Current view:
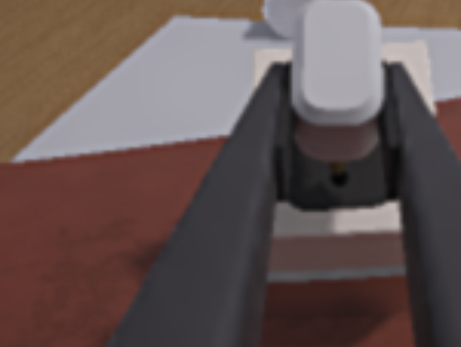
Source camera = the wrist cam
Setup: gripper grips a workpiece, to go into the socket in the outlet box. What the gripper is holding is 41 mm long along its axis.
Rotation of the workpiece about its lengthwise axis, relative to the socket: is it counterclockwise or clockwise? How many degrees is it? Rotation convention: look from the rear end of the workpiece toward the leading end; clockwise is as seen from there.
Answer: 3 deg clockwise

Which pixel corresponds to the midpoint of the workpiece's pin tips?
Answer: (336, 133)

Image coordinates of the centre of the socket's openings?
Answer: (337, 145)

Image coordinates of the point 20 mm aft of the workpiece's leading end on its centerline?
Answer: (336, 97)

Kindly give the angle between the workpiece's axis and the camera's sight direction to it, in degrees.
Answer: 26

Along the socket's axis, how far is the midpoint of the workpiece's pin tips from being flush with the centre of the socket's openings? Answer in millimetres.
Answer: 5.8 mm

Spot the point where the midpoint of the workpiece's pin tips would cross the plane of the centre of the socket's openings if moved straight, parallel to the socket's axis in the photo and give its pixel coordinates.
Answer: (337, 142)
